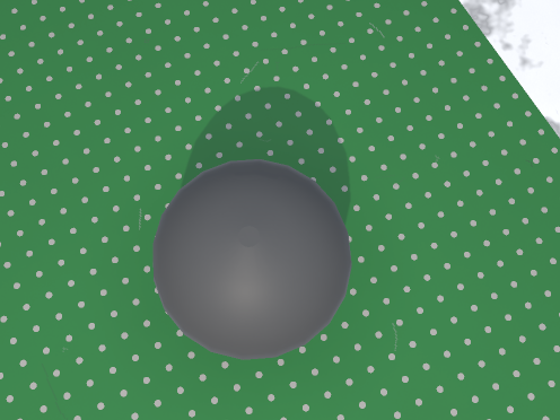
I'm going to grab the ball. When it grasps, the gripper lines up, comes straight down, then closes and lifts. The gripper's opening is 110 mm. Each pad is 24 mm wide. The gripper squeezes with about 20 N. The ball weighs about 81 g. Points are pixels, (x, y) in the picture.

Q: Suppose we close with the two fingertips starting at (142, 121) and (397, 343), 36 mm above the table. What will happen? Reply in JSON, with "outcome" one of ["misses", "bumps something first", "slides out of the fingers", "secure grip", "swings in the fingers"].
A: {"outcome": "secure grip"}
